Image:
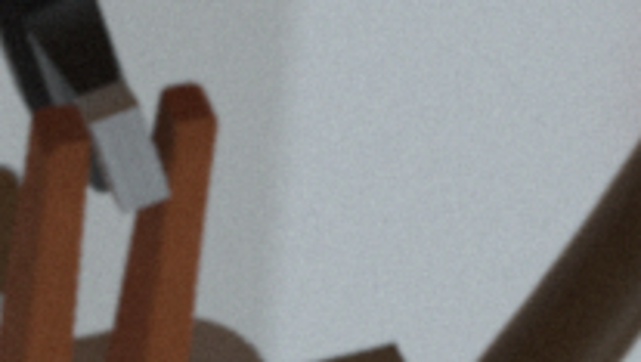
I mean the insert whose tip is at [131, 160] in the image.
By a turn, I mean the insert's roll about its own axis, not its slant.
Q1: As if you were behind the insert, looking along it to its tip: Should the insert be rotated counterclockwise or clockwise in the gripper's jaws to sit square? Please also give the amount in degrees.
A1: counterclockwise, 14°
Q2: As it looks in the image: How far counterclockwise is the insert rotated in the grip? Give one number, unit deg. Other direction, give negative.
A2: 14
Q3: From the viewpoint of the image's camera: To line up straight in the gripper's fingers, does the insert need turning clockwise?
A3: yes
